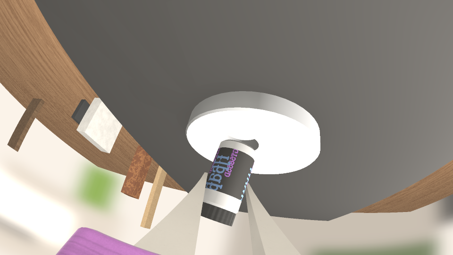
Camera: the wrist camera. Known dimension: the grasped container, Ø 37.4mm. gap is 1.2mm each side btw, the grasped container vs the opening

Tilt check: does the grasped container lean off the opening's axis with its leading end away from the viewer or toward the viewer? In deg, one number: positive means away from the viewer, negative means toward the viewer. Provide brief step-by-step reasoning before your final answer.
If it were straight, the grasped container would be seen about 65° from end-on
It's seen about 69° from end-on
Its back end leans 69 - 65 = 4° away from the viewer, so its leading end points toward the viewer
Final answer: -4
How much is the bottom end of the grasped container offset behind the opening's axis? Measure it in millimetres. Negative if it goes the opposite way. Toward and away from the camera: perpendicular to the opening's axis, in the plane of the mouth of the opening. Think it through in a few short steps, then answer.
Leading end at (238, 147), opening at (238, 143)
Gap along the axis ≈ 4.5 mm
Pushed straight in, it lands at (239, 143)
Its miss has a component of 0.6 px away from the viewer
Scale that way ≈ 0.45 px/mm
Offset = 0.6 / 0.45 = 1.3 mm
Final answer: +1.3
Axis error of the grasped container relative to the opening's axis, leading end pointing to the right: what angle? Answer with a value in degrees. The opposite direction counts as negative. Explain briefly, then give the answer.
Leading end at (238, 147)
50 mm back along its center line: (221, 195)
If it were straight, that would be at (229, 197)
The difference has a component of 7.4 px to the left
At about 1.11 px/mm, that's 7.4 / 1.11 = 6.7 mm
Its back end leans asin(6.7 / 50) = 8° that way, so its leading end points to the right
Final answer: +8
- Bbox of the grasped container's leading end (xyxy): [222, 139, 255, 155]
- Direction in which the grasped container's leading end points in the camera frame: [0.33, -0.84, 0.43]
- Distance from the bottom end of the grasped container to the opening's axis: 1.5 mm
